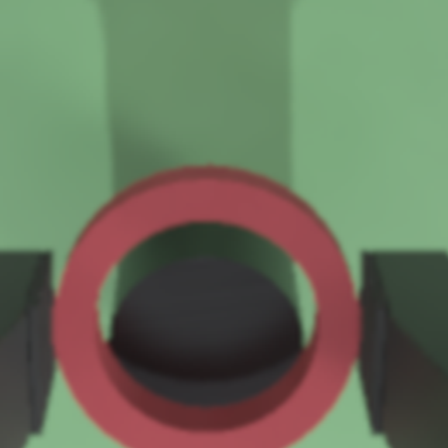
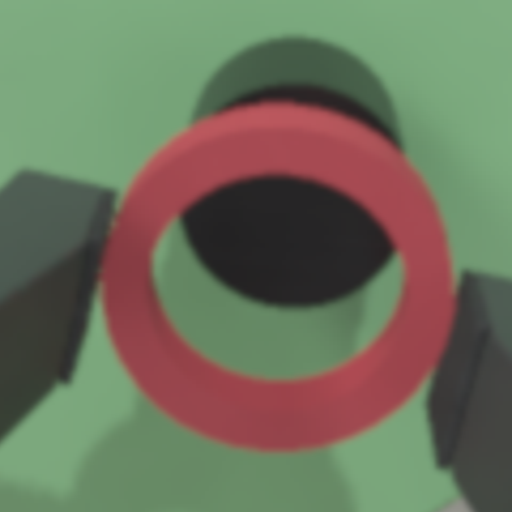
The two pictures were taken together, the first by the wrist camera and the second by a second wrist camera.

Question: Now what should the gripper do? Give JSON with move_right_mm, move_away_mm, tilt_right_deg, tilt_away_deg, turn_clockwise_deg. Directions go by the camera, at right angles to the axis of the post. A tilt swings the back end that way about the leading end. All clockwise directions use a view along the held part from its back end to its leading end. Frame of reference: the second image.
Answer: {"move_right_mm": 1.3, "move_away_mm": -5.7, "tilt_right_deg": 1, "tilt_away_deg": -4, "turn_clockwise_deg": 0}
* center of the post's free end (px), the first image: x=206, y=349
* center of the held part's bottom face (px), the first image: x=206, y=306
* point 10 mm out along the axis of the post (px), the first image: x=206, y=393
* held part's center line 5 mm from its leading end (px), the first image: x=206, y=323
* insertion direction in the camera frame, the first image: [0.00, -0.30, 0.96]
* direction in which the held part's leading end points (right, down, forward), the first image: [0.00, -0.22, 0.98]
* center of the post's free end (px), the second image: x=294, y=198
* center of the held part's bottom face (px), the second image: x=278, y=267
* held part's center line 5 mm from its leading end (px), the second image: x=277, y=289
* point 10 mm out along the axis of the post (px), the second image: x=294, y=231
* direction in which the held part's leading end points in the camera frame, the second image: [0.06, -0.38, 0.92]
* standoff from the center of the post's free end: 2 mm
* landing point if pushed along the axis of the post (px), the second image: x=278, y=259
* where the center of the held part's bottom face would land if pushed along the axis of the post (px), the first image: x=206, y=298
